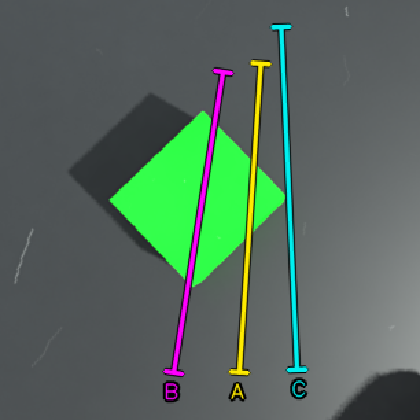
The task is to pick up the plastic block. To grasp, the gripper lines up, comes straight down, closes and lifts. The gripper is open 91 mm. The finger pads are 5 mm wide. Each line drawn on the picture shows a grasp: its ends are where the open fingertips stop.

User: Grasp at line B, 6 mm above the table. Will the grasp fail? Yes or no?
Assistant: No
